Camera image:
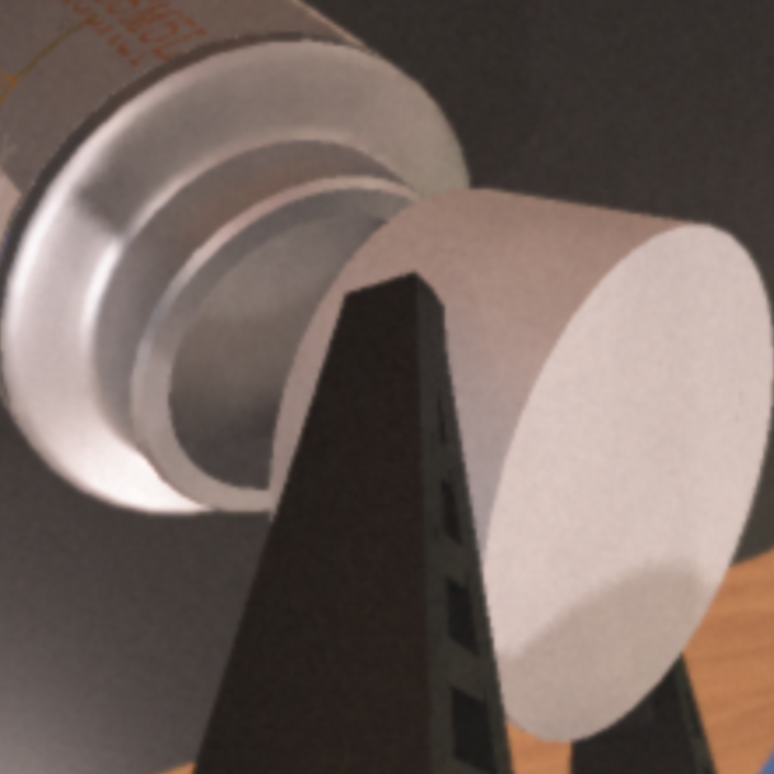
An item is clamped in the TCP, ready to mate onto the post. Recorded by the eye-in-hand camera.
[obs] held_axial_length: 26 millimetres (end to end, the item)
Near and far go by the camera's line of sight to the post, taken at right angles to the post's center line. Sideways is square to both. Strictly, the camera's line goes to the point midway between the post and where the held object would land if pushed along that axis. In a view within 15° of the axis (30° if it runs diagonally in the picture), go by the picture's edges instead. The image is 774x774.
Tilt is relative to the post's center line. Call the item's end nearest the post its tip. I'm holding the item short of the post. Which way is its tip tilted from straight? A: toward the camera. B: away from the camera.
B

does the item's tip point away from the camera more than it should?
yes

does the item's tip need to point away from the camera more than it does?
no

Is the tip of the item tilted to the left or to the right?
The tip is tilted to the left.

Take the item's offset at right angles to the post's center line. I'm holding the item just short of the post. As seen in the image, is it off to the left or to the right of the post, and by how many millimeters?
To the right, 4.9 mm

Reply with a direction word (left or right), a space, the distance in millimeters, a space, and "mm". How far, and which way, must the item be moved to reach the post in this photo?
left 4.9 mm

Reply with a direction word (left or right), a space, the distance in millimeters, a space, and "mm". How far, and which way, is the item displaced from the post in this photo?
right 4.9 mm
